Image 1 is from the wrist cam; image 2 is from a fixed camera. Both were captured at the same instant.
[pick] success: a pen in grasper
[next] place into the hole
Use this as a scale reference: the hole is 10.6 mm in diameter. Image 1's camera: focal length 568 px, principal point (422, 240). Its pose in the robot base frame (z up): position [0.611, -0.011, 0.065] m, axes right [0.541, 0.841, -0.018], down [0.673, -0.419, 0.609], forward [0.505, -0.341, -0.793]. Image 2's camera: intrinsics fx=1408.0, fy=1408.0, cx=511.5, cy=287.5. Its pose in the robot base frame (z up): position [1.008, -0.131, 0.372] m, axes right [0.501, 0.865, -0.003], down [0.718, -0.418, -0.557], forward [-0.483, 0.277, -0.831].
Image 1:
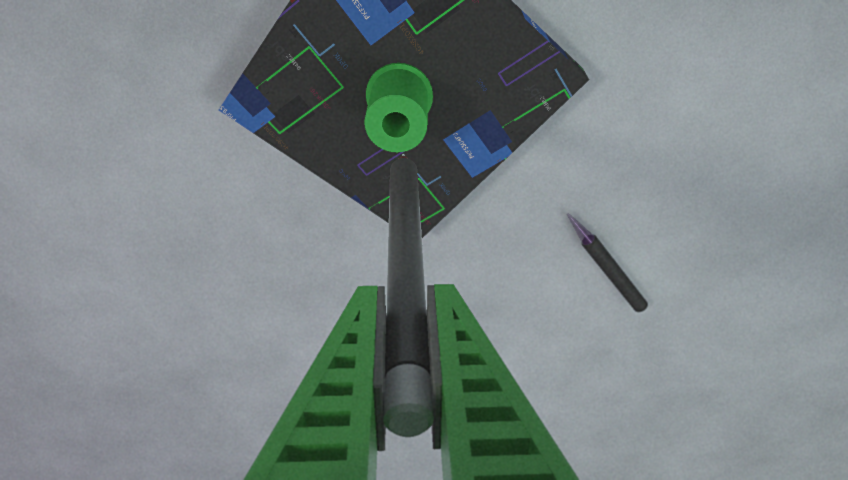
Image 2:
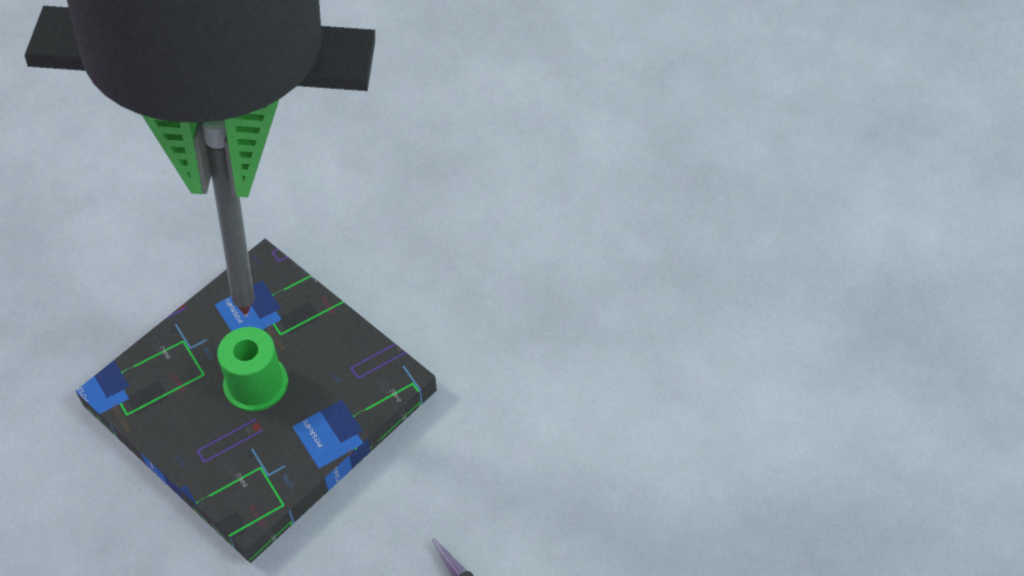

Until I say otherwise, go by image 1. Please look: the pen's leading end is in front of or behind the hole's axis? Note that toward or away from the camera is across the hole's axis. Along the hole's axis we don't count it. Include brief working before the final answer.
Image 1: leading end at (403, 155), hole at (395, 124)
Image 2: leading end at (246, 316), hole at (245, 350)
Let g be the gap along the axis, d the offset away from image 1's camera, and s the offset to the right in image 1
s ≈ 3.9 mm
In image 1 it looks 9.8 mm out along the axis: 0.44 g + 0.9 d - 0.02 s = 9.8
In image 2 it looks 13.2 mm out along the axis: 0.54 g - 0.73 d - 0.42 s = 13.2
Solving: g = 25.5 mm, d = -1.5 mm
Answer: in front

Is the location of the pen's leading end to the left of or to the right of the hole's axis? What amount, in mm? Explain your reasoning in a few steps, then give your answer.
Leading end at (403, 155), hole at (395, 124)
Gap along the axis ≈ 25.3 mm
Pushed straight in, it lands at (406, 122)
Its miss has a component of 10.2 px to the right
Scale that way ≈ 2.64 px/mm
Offset = 10.2 / 2.64 = 3.9 mm
Answer: right, 3.9 mm

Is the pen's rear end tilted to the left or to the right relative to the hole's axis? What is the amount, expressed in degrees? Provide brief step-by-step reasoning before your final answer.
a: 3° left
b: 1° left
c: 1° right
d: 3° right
Leading end at (403, 155)
50 mm back along its center line: (404, 233)
If it were straight, that would be at (395, 244)
The difference has a component of 8.2 px to the right
At about 3.68 px/mm, that's 8.2 / 3.68 = 2.2 mm
Its rear end leans asin(2.2 / 50) = 3° that way, so its leading end points to the left
Answer: d

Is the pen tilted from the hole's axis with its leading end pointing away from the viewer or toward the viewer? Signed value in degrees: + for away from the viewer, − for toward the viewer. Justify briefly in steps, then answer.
If it were straight, the pen would be seen about 29° from end-on
It's seen about 25° from end-on
Its rear end leans 29 - 25 = 4° toward the viewer, so its leading end points away from the viewer
Answer: 4
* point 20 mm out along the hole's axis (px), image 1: (392, 150)
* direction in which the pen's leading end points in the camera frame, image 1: [-0.04, -0.55, 0.84]
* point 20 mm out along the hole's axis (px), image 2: (237, 324)
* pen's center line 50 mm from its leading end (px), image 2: (233, 236)
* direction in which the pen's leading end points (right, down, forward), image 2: [-0.05, 0.61, 0.79]
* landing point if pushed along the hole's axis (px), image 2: (255, 348)
